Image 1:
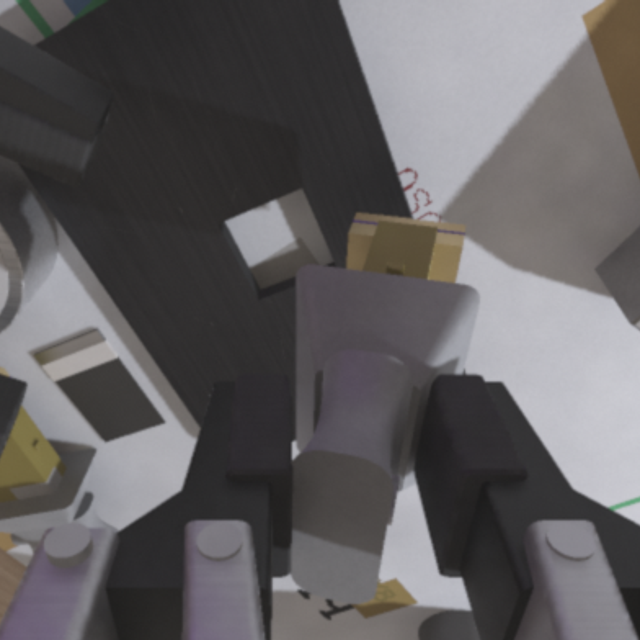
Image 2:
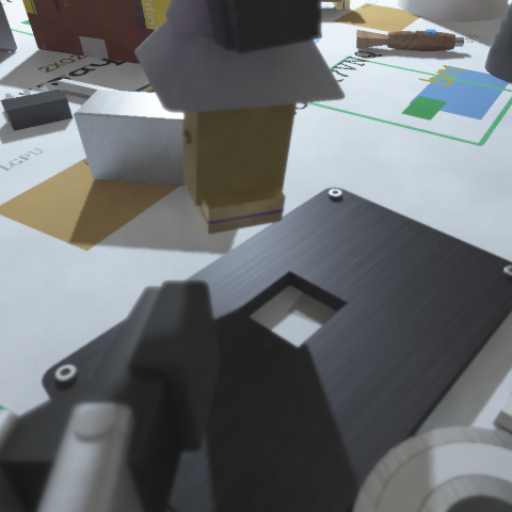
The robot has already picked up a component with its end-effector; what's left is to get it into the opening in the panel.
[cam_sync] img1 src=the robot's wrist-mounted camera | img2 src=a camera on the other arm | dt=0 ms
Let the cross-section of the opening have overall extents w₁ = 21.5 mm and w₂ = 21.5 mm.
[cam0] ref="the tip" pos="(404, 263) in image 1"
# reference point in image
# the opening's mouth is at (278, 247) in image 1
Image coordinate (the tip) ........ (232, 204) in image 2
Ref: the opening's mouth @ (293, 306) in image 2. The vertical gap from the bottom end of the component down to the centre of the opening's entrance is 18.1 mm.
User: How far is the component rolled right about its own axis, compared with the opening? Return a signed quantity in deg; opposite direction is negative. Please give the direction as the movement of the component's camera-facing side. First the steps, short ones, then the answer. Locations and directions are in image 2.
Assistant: Across its tip, its midline runs from (197, 209) to (265, 198)
Matched to the opening, that would run from (205, 219) to (256, 189)
So it's rolled about 25° left
Answer: -25

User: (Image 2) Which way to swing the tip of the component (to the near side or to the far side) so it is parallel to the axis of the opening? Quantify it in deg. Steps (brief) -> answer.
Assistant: If it were straight, the component would be seen about 58° from end-on
It's seen about 50° from end-on
Its tail end leans 58 - 50 = 8° to the near side, so its tip points to the far side
Answer: 8 degrees to the near side

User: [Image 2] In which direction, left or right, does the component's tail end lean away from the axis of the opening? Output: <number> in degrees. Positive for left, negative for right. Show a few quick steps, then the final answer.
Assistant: Tip at (232, 204)
30 mm back along its center line: (239, 106)
If it were straight, that would be at (220, 97)
The difference has a component of 18.6 px right
At about 4.21 px/mm, that's 18.6 / 4.21 = 4.4 mm
Its tail end leans asin(4.4 / 30) = 8° that way, so its tip points left
Answer: -8

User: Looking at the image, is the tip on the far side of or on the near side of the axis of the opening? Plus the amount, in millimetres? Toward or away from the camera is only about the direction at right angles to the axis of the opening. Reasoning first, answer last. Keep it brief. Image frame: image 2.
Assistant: Image 2: tip at (232, 204), opening at (293, 306)
Image 1: tip at (404, 263), opening at (278, 247)
Let g be the gap along the axis, d the offset away from image 2's camera, and s the offset to the right in image 2
s ≈ -15.0 mm
In image 2 it looks 29.0 mm out along the axis: 0.73 g + 0.69 d + 0.05 s = 29.0
In image 1 it looks 26.1 mm across the axis (right is positive): 0.99 d - 0.15 s = 26.1
Solving: g = 18.0 mm, d = 24.1 mm
Answer: 24.1 mm to the far side

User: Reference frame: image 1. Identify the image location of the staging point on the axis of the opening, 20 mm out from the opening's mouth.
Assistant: (270, 288)

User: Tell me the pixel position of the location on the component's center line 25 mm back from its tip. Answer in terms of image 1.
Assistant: (386, 336)

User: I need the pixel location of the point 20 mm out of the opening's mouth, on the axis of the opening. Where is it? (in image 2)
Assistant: (292, 247)

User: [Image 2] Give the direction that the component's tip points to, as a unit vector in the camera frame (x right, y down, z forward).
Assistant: [-0.18, 0.62, 0.76]

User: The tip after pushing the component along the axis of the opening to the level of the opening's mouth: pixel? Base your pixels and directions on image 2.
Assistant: (237, 255)

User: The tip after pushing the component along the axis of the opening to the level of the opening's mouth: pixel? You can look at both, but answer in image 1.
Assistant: (399, 227)
